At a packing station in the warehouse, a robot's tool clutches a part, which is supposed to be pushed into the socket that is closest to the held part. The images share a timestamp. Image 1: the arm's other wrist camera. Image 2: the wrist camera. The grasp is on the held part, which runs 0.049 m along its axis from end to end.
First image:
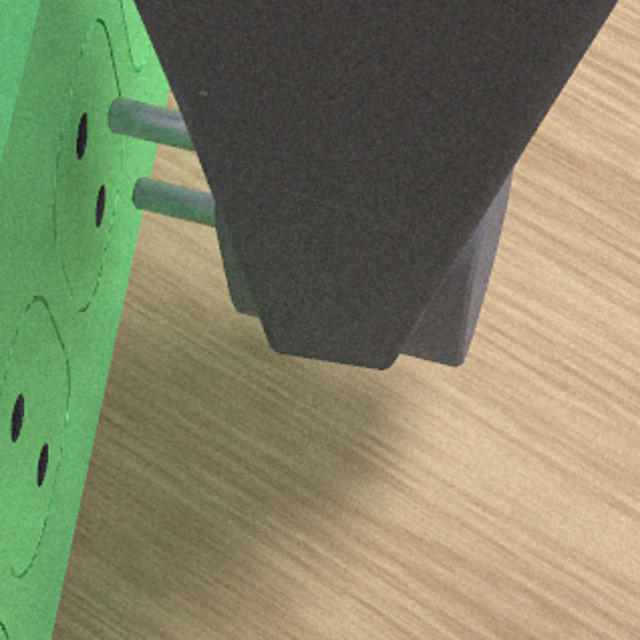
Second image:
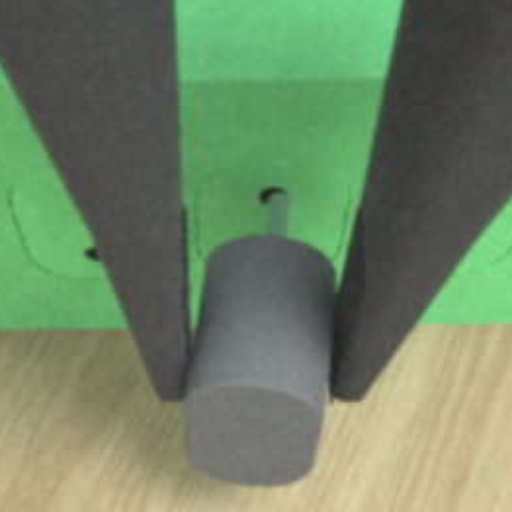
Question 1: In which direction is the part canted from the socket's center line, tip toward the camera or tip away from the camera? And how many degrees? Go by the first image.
Away, 7 degrees
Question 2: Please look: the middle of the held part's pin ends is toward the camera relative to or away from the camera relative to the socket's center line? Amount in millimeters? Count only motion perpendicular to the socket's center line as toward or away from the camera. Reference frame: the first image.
Toward, 3.8 mm
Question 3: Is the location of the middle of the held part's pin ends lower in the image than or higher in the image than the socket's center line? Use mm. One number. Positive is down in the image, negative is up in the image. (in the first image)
-3.0
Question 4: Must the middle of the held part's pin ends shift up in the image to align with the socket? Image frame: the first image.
No
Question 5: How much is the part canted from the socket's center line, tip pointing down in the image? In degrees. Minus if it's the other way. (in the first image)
-4
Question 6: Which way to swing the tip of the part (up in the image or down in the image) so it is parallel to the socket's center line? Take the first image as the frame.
Down
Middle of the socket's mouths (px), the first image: (91, 173)
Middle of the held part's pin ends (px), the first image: (124, 154)
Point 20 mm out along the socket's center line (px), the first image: (240, 196)
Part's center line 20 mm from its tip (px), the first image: (272, 189)
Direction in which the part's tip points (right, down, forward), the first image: [-0.95, -0.26, 0.14]
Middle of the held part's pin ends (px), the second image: (276, 231)
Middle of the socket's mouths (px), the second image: (270, 225)
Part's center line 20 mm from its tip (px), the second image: (266, 313)
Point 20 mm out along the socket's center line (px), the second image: (272, 309)
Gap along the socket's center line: 4.8 mm
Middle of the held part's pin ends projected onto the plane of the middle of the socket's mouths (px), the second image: (276, 211)
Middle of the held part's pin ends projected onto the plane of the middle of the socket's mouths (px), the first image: (88, 149)
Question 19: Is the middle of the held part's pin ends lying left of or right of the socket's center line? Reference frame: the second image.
Right
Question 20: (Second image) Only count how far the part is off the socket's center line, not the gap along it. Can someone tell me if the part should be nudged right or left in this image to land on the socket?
It should be nudged left.
